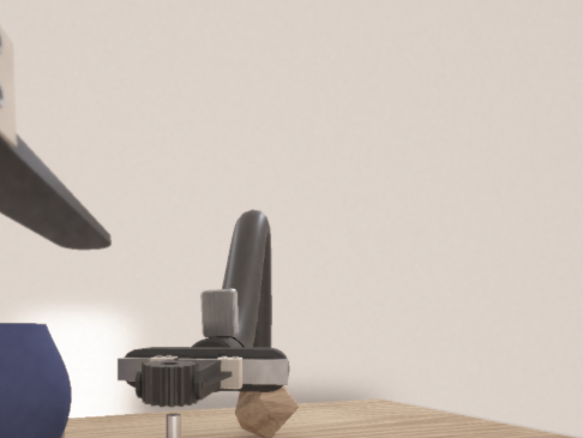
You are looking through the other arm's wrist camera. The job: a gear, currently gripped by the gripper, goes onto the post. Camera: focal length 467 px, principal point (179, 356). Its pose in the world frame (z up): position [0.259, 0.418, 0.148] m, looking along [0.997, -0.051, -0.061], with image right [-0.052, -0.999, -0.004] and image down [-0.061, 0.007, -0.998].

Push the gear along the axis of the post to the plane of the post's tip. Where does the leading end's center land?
(170, 414)
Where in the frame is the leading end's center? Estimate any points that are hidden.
(170, 401)
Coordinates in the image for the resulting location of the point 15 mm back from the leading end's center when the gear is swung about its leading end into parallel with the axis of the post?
(170, 376)
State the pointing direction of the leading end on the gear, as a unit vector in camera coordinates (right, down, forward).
[0.00, 0.99, 0.11]
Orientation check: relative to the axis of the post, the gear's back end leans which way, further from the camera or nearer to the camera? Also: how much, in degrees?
2.8 degrees nearer
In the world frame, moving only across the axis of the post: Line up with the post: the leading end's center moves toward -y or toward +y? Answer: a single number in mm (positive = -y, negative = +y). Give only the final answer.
1.9
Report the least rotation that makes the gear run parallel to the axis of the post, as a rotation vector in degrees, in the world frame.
[0, 3, 0]
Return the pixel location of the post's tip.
(173, 414)
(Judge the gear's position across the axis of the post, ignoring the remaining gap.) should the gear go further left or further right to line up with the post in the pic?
further right
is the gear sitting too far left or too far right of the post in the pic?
too far left
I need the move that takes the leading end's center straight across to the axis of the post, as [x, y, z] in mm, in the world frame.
[-1.8, -1.9, 0.0]
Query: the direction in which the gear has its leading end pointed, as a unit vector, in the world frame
[0.05, 0.00, -1.00]
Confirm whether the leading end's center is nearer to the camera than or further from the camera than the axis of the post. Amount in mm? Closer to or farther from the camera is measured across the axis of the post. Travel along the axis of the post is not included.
Unclear from this view: probably between 10.0 mm nearer and 6.0 mm further. A closer look or another angle would help.
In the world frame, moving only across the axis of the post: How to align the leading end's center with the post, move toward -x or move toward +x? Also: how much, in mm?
Hard to tell from this view: probably between 15.0 mm -x and 1.0 mm +x. I'd look again from closer, or from another side.
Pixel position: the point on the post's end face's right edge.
(181, 414)
